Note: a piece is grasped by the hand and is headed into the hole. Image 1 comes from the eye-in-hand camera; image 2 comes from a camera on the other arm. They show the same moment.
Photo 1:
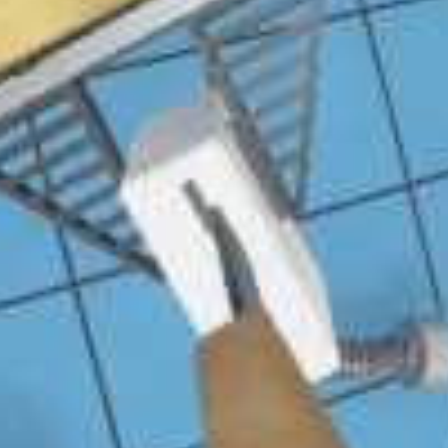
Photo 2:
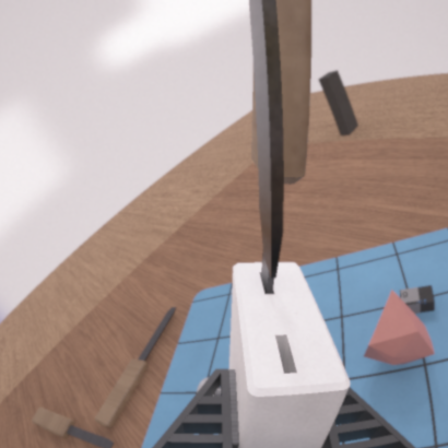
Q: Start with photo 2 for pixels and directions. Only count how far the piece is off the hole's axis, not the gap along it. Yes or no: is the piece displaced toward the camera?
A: Yes

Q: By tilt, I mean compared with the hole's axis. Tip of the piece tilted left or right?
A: Right

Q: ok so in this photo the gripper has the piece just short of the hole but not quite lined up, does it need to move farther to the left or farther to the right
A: farther to the right
